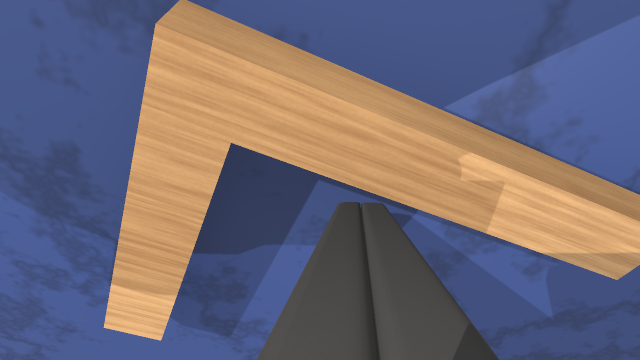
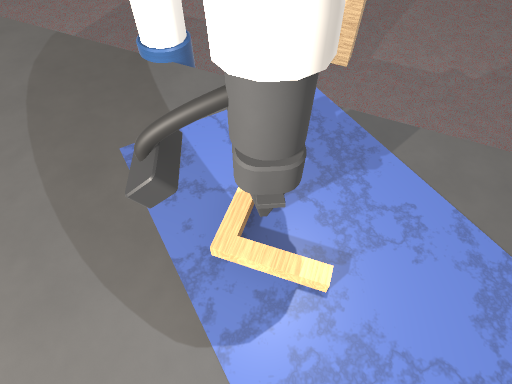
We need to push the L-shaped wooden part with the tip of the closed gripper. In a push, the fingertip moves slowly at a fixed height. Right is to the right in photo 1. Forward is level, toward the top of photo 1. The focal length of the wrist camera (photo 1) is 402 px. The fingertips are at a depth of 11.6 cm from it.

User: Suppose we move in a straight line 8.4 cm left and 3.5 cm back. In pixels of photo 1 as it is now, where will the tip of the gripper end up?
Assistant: (112, 279)

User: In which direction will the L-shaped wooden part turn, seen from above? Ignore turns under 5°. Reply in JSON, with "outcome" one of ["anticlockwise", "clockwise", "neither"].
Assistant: {"outcome": "clockwise"}
